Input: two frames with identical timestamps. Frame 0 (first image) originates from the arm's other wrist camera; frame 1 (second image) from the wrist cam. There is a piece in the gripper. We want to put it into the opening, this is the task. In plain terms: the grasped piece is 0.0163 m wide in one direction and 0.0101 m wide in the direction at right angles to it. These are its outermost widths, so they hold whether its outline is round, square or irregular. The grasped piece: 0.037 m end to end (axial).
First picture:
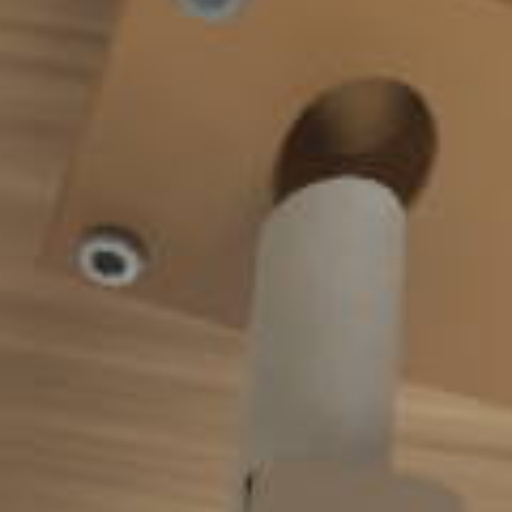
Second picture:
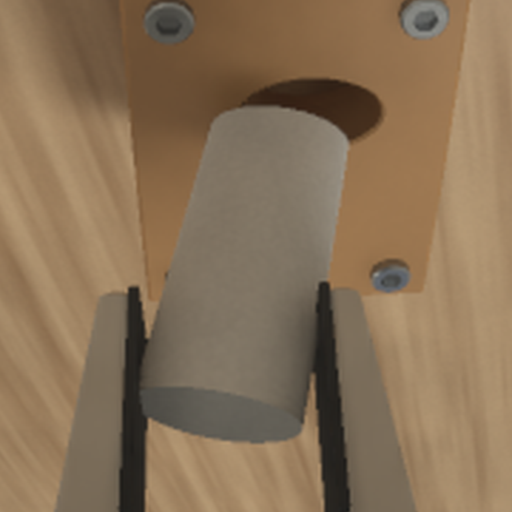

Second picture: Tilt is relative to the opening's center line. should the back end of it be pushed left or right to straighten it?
right
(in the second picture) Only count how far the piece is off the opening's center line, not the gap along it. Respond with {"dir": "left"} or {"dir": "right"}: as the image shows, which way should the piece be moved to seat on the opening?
{"dir": "right"}
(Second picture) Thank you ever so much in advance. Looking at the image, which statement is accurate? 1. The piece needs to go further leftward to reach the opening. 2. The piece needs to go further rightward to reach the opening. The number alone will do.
2
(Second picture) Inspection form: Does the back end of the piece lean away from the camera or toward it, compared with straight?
The back end leans 4° away from the camera.
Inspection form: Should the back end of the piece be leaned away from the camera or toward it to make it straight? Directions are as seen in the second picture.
The back end should be leaned 4° toward the camera.
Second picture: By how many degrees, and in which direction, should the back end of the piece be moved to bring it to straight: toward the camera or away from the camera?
4°, toward the camera
